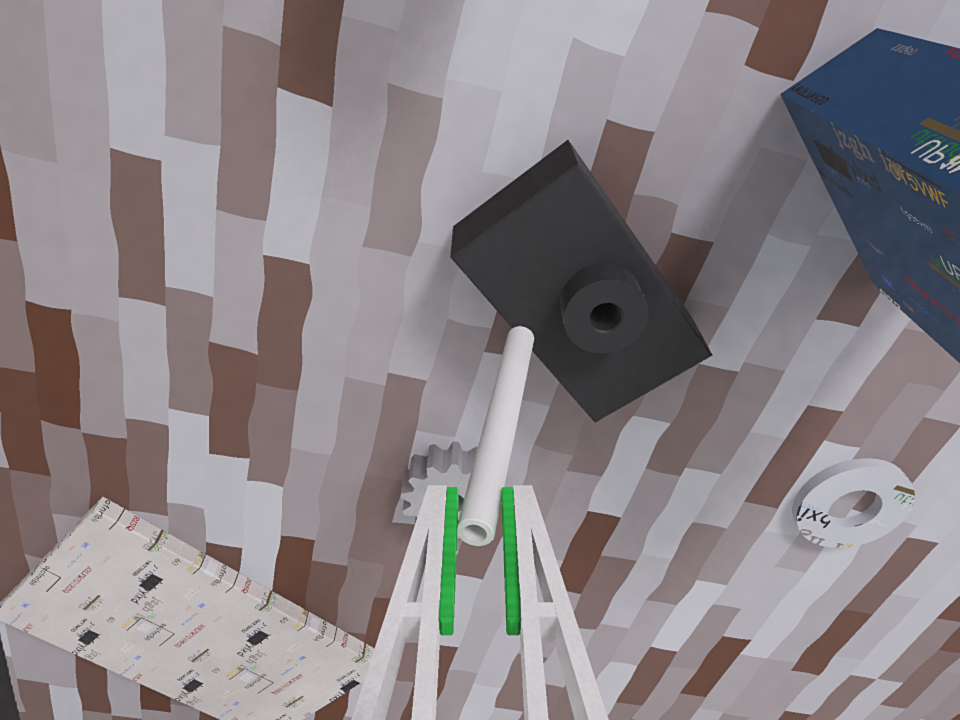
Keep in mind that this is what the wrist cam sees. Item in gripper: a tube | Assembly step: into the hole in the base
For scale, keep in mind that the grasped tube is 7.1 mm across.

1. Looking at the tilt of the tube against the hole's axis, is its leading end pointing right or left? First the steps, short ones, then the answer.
Leading end at (520, 338)
50 mm back along its center line: (491, 462)
If it were straight, that would be at (533, 463)
The difference has a component of 40.4 px left
At about 4.82 px/mm, that's 40.4 / 4.82 = 8.4 mm
Its rear end leans asin(8.4 / 50) = 10° that way, so its leading end points right
Final answer: right
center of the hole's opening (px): (606, 317)
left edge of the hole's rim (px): (590, 321)
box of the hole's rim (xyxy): [590, 303, 622, 331]
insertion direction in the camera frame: [0.00, -0.55, 0.84]
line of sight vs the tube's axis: 32°
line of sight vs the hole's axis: 31°
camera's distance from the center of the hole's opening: 18.5 cm
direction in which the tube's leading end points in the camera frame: [0.17, -0.54, 0.82]
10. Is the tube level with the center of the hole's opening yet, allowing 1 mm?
no
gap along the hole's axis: 6.3 mm
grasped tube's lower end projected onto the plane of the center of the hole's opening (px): (519, 326)
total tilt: 10°
